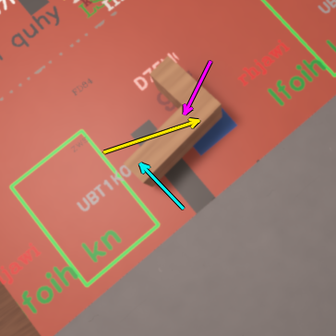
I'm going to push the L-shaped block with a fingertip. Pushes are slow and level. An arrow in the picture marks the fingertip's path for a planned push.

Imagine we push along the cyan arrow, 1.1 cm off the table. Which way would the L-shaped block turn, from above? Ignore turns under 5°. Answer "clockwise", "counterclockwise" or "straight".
clockwise
